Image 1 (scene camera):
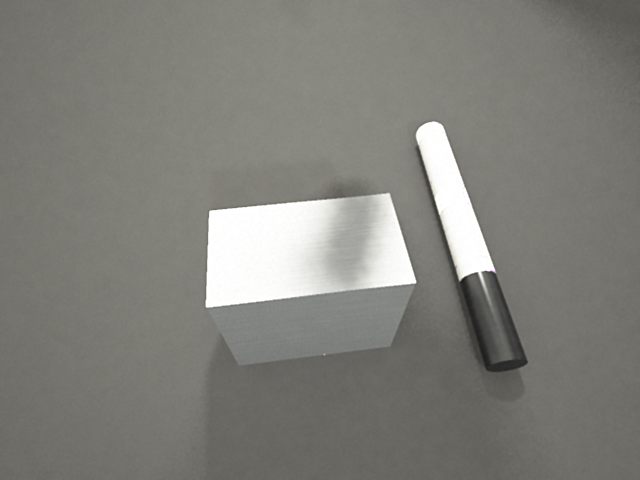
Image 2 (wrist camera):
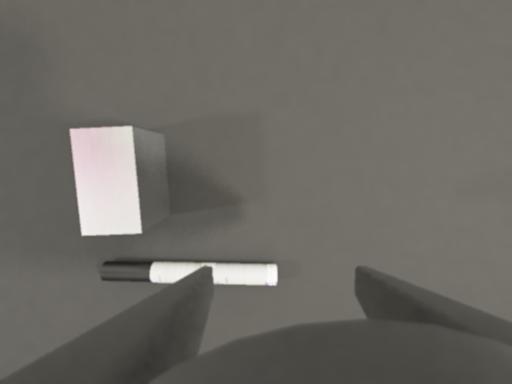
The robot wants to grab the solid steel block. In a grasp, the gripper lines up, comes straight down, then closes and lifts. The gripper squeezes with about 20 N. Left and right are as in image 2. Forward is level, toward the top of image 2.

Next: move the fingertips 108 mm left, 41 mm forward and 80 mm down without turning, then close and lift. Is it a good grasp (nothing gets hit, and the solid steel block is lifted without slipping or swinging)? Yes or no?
Yes

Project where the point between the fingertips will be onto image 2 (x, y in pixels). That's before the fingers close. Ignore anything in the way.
(118, 174)
